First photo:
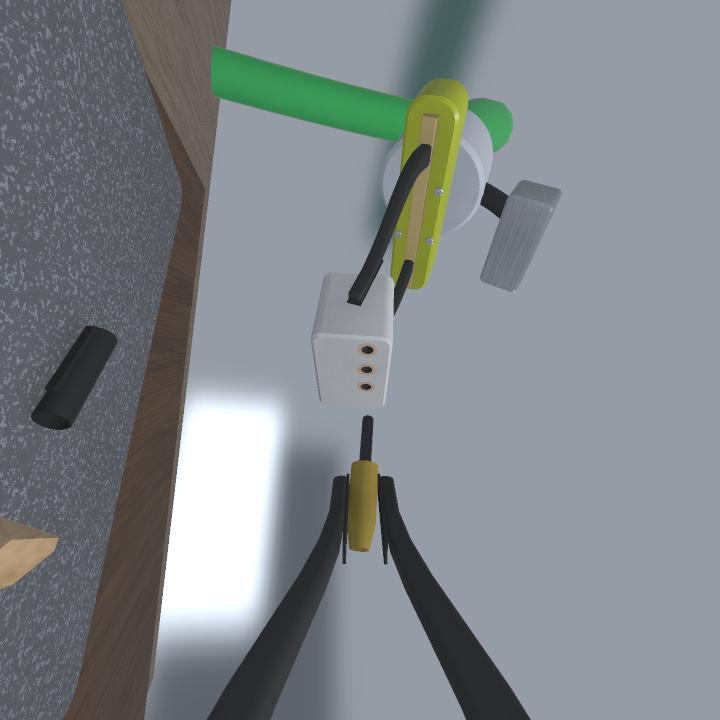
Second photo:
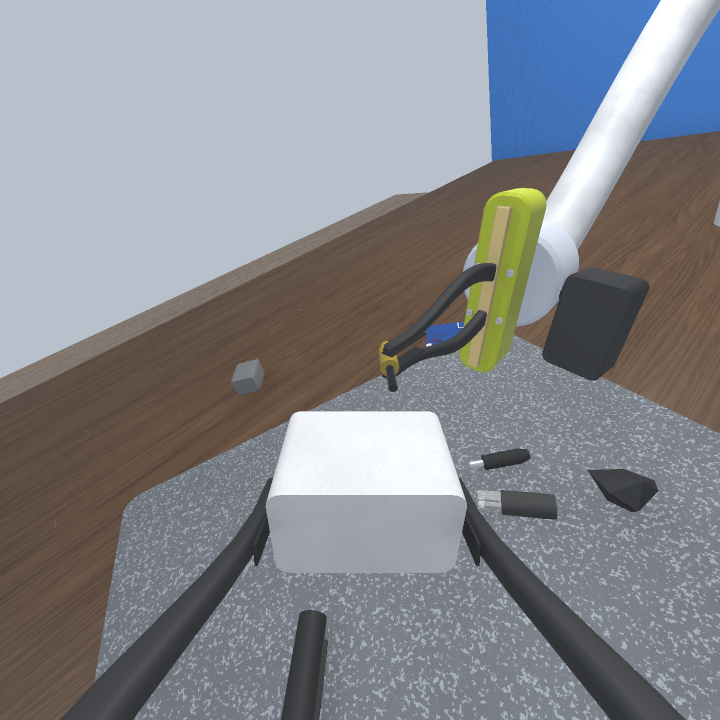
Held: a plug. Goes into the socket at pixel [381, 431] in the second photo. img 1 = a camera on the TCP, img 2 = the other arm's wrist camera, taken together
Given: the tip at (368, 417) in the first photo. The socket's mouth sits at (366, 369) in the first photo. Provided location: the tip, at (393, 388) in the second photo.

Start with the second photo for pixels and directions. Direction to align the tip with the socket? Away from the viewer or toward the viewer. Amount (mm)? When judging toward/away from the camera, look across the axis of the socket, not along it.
away, 1.1 mm

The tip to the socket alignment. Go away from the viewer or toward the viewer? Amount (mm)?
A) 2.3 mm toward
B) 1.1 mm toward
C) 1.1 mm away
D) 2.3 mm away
C

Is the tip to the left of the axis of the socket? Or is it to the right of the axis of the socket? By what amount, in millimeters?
right, 6.4 mm
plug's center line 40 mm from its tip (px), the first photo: (359, 539)
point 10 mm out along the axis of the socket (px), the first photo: (365, 389)
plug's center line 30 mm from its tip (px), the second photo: (387, 356)
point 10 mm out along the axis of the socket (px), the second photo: (380, 415)
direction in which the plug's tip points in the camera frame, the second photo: [0.00, 0.46, -0.89]
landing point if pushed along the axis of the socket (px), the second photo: (399, 427)
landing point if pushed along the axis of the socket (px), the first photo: (371, 360)

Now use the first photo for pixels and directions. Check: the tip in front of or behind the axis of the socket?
in front
